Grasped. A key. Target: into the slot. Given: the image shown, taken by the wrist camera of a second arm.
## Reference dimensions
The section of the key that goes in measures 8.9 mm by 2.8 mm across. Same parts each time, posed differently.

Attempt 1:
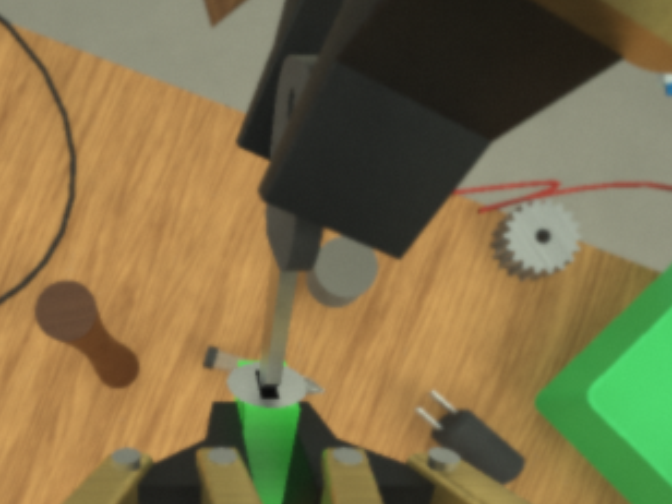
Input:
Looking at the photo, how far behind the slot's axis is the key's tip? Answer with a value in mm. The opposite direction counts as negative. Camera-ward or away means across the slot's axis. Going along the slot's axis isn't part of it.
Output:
-0.2
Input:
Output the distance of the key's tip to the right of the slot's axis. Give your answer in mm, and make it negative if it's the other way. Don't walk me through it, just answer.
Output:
0.2
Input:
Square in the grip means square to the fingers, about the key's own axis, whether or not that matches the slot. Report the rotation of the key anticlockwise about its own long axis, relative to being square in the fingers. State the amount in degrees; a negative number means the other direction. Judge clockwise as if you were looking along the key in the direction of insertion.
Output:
0
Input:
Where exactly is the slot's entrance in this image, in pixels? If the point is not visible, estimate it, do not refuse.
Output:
[266, 383]
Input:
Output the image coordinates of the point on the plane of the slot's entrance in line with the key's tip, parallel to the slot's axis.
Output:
[267, 384]

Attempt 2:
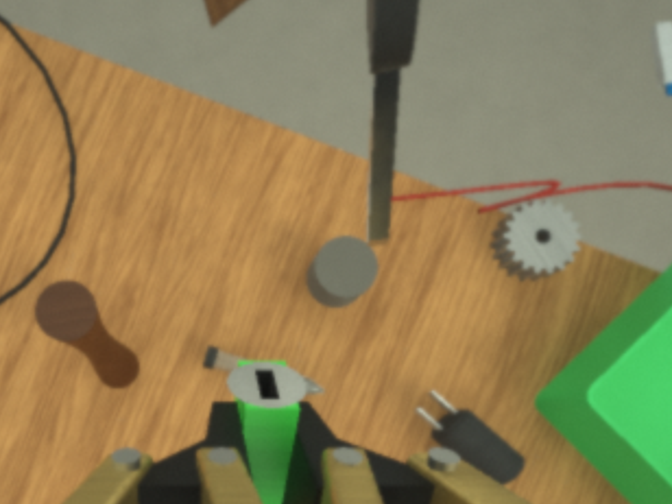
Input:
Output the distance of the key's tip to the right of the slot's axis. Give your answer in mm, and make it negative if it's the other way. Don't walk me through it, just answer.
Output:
13.4
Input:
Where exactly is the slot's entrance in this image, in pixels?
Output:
[266, 383]
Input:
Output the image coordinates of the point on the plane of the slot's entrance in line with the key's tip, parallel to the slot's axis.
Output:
[340, 387]

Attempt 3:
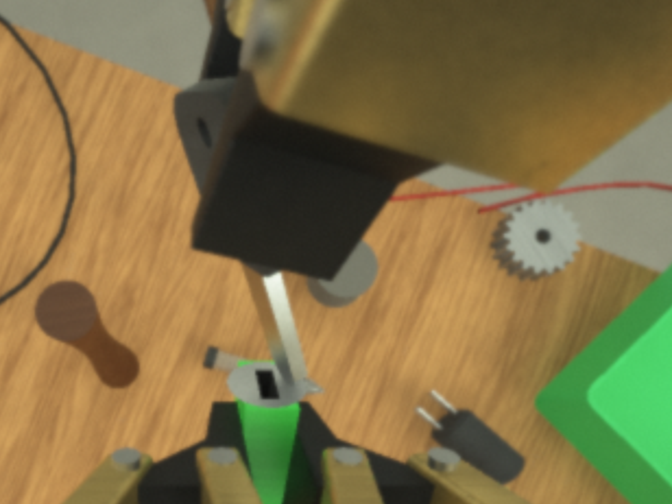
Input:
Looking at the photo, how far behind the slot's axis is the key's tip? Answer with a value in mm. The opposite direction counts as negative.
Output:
1.3
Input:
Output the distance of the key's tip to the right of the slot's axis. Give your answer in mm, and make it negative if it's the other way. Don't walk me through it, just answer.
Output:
4.7
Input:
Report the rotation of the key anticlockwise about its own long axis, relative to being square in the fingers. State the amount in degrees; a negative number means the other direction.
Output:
23
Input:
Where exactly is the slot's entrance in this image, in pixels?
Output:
[266, 383]
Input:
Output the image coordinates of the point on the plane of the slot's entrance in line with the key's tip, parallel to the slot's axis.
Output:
[292, 383]

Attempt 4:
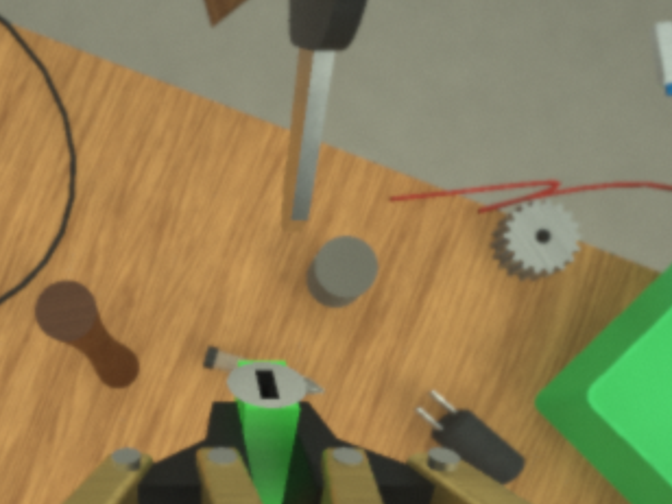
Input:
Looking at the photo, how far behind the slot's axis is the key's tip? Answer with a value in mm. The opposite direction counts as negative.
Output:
9.2
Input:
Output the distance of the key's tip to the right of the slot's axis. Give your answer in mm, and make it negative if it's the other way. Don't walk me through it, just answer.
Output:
0.6
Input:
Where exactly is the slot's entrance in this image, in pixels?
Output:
[266, 383]
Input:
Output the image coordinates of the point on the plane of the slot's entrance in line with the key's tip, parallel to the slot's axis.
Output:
[273, 358]

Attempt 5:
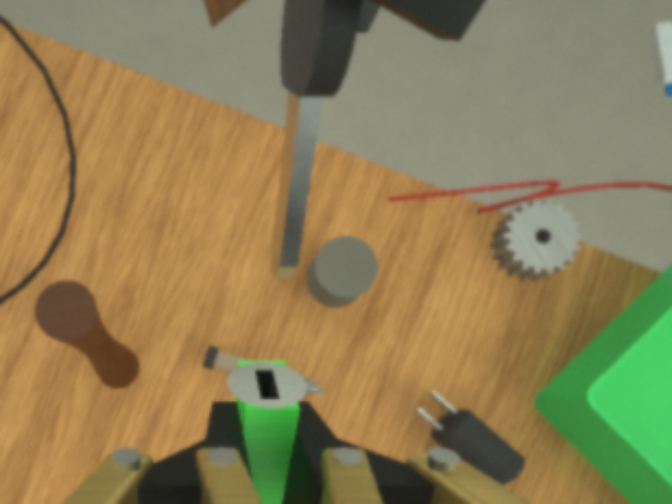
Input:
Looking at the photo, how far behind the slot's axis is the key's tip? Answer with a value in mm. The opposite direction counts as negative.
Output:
0.0
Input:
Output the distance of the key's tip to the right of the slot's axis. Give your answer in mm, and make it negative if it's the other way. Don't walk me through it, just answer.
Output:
0.0
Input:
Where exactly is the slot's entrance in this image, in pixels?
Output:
[266, 383]
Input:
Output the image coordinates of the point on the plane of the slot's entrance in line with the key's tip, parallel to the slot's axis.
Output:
[266, 383]

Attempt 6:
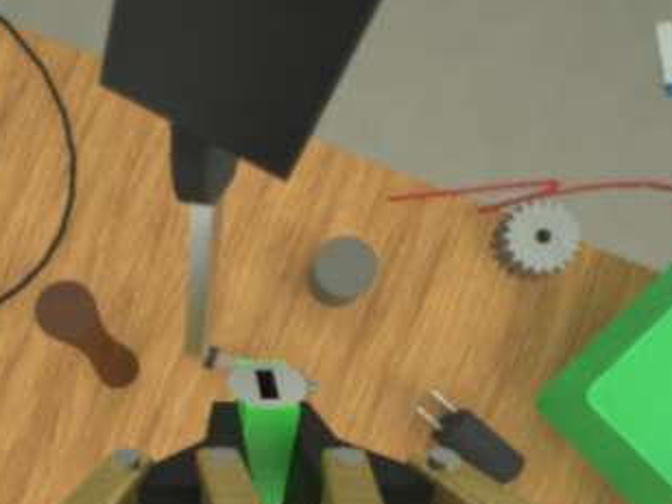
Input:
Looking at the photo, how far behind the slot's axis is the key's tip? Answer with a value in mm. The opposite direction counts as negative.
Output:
-10.6
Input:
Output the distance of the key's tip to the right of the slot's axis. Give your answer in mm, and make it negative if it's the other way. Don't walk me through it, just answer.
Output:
-12.1
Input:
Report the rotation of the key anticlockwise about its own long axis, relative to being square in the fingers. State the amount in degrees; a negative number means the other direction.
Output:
0
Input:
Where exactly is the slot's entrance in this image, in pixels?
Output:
[266, 383]
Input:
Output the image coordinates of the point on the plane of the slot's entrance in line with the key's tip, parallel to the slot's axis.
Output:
[197, 413]

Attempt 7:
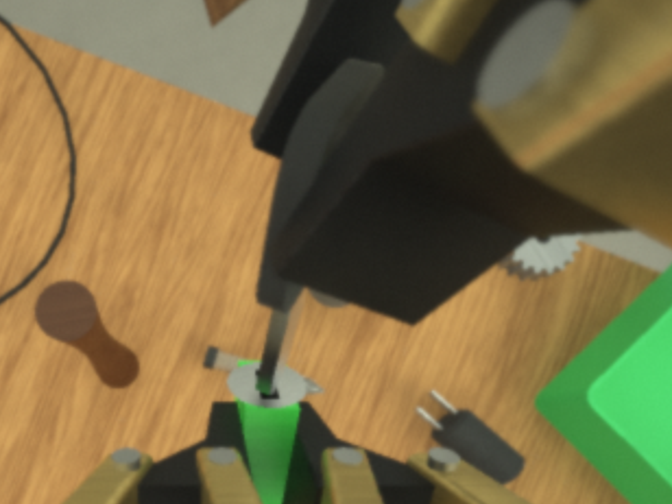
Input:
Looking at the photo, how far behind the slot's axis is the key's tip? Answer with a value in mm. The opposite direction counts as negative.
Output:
-1.5
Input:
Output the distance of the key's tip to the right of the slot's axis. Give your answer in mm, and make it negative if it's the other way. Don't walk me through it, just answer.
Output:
0.5
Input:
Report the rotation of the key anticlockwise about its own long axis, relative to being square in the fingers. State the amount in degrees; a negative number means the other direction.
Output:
-29
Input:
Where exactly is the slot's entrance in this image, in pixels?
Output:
[266, 383]
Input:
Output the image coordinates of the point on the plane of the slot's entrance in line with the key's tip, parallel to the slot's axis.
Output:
[268, 388]

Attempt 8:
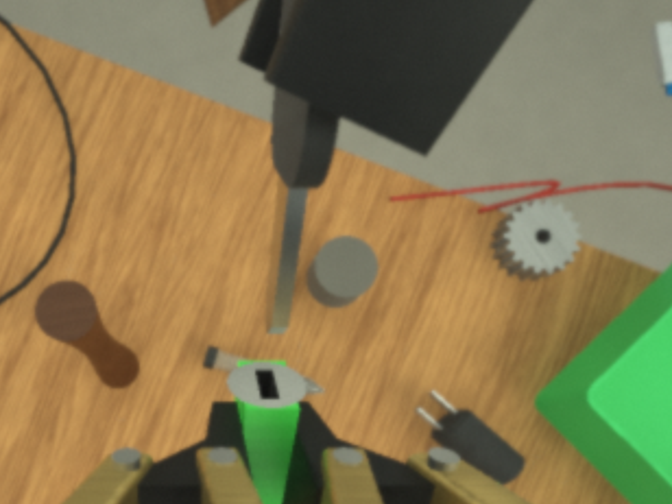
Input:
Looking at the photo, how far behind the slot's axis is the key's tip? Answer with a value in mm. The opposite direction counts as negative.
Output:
0.0
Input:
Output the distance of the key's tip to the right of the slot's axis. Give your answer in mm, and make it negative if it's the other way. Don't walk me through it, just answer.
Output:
0.0
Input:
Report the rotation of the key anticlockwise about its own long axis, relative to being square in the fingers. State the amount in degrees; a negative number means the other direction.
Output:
0
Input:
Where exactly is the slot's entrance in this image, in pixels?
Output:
[266, 383]
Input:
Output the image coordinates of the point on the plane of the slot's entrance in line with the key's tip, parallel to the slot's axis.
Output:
[266, 383]
